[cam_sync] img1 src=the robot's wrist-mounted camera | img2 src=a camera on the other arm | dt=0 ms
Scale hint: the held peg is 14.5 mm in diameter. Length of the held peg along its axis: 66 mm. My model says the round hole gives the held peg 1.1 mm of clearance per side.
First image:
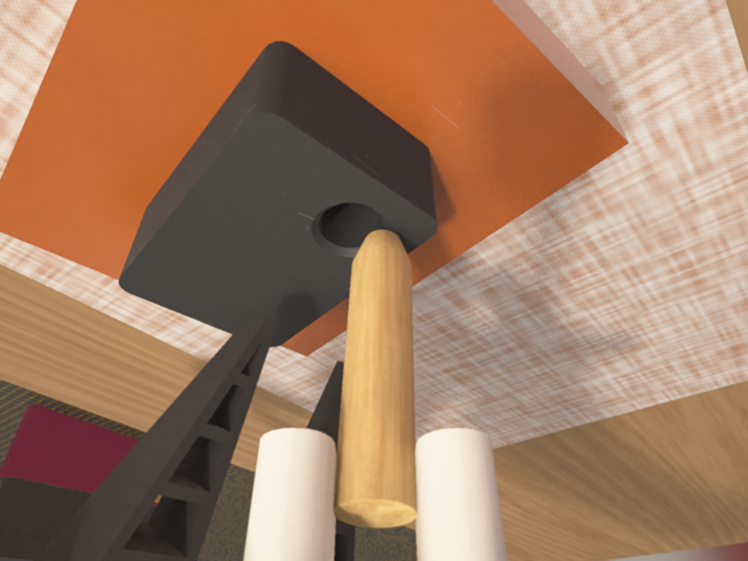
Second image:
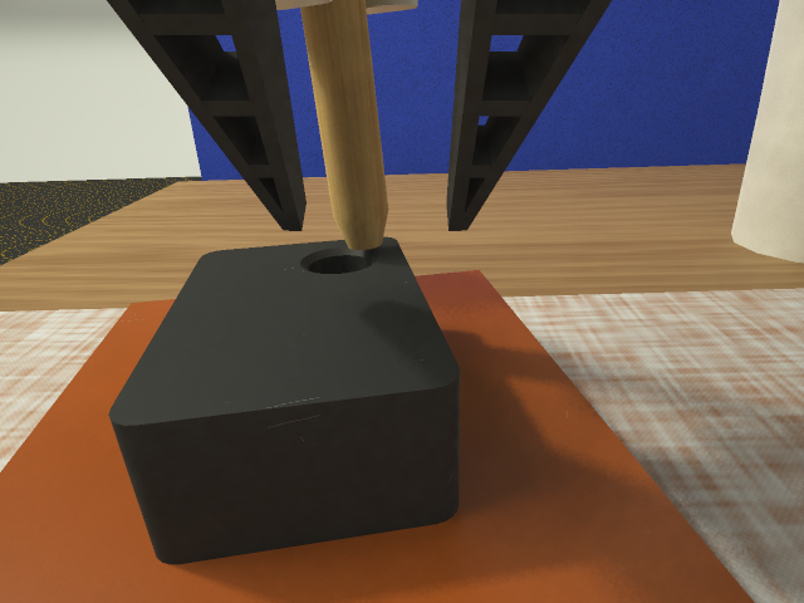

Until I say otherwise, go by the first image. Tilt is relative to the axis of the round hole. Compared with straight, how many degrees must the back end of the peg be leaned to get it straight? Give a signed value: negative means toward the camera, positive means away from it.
+3.0°
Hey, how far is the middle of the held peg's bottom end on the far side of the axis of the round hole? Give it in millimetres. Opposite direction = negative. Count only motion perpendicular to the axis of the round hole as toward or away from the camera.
1.7
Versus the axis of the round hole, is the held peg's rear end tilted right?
No
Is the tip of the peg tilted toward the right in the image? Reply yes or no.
yes
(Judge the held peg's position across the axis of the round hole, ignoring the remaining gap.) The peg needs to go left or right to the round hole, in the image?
Left
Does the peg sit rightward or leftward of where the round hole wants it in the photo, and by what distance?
Rightward, 7.9 mm
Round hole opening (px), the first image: (351,231)
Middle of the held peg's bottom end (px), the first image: (382,242)
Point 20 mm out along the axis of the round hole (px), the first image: (348,295)
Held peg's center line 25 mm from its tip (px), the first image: (380,322)
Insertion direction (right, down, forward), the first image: [0.00, -0.78, 0.63]
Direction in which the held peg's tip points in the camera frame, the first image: [0.03, -0.74, 0.67]
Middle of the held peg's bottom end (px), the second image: (365,244)
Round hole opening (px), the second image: (339,259)
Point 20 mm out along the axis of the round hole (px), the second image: (332,182)
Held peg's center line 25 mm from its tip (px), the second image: (352,147)
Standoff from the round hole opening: 2.2 mm
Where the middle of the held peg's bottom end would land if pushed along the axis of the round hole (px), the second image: (365,252)
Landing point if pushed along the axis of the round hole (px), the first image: (382,236)
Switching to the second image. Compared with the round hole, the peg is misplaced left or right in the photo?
Right
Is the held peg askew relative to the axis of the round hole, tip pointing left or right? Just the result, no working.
Right
